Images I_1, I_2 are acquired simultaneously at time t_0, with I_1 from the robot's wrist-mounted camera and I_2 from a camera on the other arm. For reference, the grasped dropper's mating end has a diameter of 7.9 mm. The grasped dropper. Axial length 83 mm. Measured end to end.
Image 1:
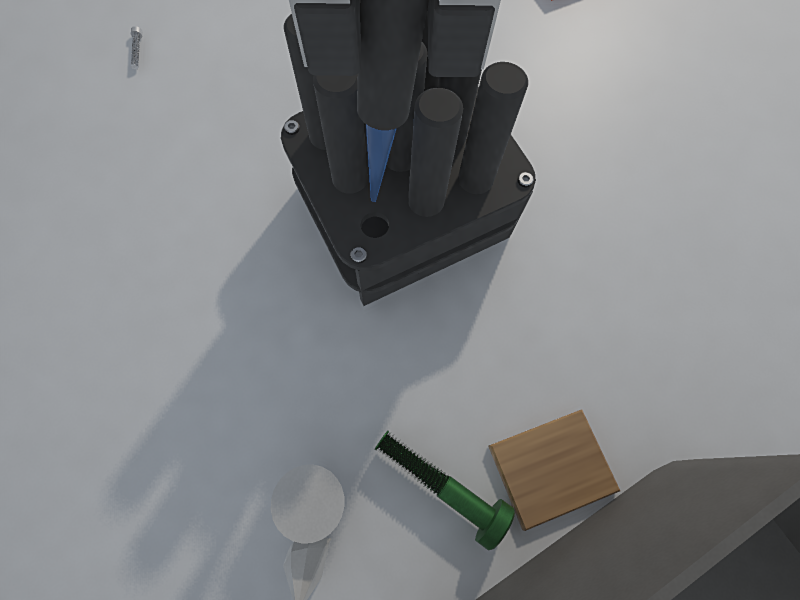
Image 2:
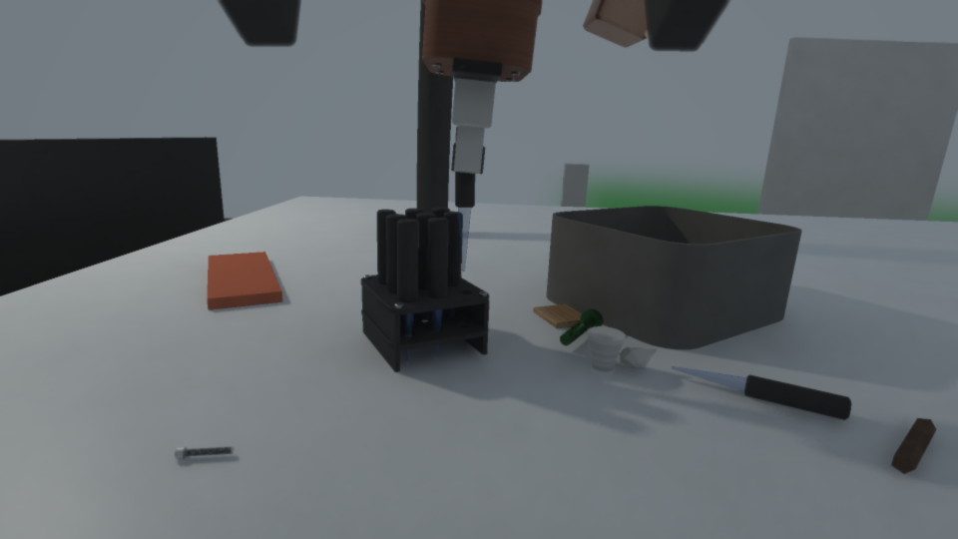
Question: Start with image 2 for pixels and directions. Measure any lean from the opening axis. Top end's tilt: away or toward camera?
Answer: away
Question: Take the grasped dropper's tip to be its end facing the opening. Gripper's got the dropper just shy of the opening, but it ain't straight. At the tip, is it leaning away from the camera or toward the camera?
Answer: Toward
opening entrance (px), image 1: (374, 224)
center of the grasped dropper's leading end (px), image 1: (373, 199)
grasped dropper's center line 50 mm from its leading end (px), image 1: (387, 70)
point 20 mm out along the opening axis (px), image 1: (372, 191)
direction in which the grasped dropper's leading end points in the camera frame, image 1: [-0.10, 0.33, 0.94]
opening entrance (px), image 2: (465, 292)
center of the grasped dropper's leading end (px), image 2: (463, 271)
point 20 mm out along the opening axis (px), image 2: (466, 260)
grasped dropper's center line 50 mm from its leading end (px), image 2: (465, 186)
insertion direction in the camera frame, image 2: [-0.04, 0.96, 0.26]
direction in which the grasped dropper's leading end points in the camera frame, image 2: [-0.02, 0.98, 0.18]
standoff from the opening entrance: 13.3 mm
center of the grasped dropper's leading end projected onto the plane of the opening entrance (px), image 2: (462, 292)
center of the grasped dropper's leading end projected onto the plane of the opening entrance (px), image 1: (374, 221)
